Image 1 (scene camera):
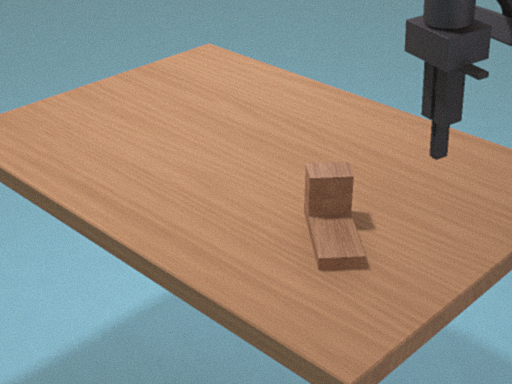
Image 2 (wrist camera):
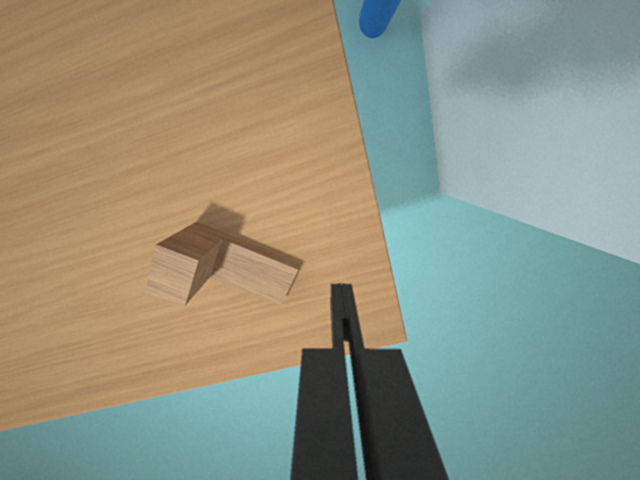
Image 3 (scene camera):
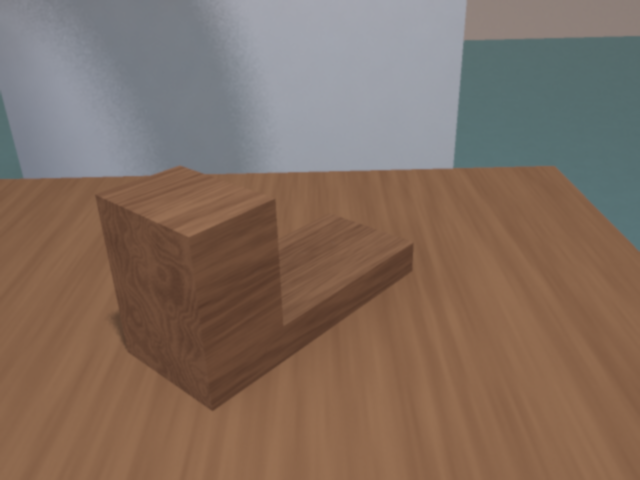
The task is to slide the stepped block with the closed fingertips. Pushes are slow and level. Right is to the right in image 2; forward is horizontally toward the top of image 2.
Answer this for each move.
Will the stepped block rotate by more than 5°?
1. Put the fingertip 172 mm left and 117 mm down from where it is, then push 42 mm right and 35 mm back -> No
